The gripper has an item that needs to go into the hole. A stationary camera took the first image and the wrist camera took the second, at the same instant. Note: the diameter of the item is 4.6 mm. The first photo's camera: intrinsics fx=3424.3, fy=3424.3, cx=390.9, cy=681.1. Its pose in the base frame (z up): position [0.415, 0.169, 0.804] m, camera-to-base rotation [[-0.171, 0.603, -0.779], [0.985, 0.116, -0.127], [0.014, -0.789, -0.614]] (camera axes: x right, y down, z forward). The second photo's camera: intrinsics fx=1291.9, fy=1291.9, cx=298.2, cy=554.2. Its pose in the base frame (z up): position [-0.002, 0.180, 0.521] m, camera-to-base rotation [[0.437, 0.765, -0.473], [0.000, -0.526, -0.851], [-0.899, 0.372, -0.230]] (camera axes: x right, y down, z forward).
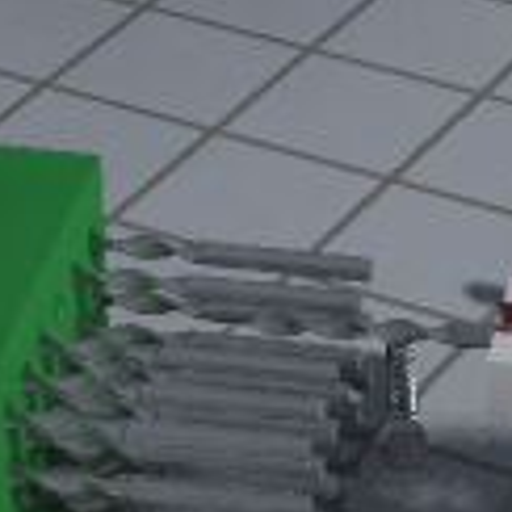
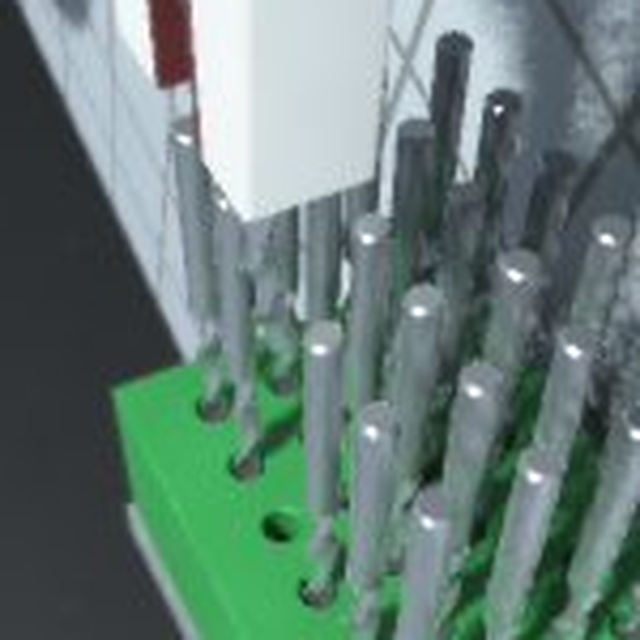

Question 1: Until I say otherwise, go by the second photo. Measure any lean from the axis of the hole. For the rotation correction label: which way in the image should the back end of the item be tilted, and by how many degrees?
Right, 4°

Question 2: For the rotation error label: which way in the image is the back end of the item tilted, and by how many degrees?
Left, 4°

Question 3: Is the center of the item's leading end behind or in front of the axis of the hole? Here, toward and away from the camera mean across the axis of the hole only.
behind

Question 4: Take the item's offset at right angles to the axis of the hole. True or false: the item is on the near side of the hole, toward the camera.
False

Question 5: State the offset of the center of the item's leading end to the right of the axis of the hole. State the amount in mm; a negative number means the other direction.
0

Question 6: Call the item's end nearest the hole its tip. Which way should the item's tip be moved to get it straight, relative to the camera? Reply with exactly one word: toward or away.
toward

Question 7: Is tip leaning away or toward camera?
away
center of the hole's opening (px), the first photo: (59, 308)
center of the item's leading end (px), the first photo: (256, 322)
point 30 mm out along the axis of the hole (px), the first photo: (223, 325)
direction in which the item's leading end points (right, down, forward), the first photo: [-0.93, -0.09, 0.37]
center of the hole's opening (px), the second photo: (282, 524)
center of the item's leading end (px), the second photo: (274, 336)
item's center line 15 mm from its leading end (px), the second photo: (262, 273)
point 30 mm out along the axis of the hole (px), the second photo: (279, 392)
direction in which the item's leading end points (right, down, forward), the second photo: [0.07, 0.31, 0.95]
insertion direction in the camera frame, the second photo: [0.00, 0.53, 0.85]
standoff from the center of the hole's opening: 35 mm
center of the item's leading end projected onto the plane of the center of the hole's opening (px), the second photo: (278, 498)
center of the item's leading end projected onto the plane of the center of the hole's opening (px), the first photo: (65, 303)

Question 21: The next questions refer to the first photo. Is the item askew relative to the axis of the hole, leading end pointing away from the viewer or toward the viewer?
away

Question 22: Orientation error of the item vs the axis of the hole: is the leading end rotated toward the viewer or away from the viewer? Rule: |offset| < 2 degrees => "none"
away

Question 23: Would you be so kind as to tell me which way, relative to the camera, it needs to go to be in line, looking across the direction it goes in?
Toward the camera

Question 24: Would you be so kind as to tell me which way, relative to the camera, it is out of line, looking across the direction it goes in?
Away from the camera
